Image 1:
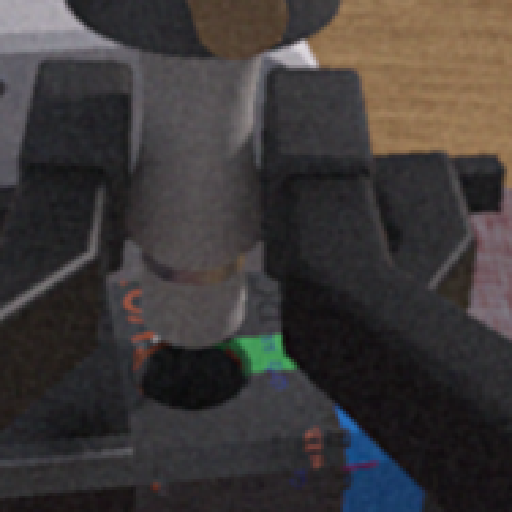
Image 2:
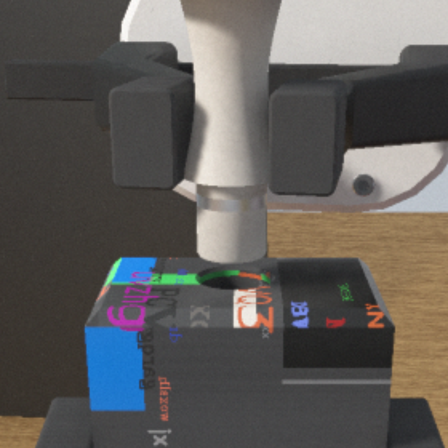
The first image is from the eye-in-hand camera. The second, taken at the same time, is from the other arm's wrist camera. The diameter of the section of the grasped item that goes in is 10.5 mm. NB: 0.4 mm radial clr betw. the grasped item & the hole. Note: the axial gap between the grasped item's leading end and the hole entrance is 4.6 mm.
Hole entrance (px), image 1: (190, 366)
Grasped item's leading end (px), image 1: (191, 313)
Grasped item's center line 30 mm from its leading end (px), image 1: (199, 55)
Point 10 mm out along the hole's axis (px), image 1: (192, 287)
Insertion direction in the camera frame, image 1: [-0.02, 0.89, 0.46]
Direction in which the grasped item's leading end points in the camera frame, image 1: [-0.02, 0.89, 0.46]
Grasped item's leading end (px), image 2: (231, 253)
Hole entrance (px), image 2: (234, 277)
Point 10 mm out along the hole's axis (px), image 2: (234, 214)
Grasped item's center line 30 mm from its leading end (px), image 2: (231, 45)
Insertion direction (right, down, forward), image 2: [0.00, 0.92, 0.39]
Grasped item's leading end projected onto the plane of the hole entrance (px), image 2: (232, 282)
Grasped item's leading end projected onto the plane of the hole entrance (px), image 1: (190, 349)

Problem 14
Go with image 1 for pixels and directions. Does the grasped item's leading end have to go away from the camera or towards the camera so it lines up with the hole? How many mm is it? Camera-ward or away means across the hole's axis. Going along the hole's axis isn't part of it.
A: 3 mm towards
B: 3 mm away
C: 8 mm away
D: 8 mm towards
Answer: A

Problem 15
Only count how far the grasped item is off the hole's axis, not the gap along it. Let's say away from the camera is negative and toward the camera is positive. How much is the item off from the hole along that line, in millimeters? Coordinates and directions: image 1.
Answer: -3 mm
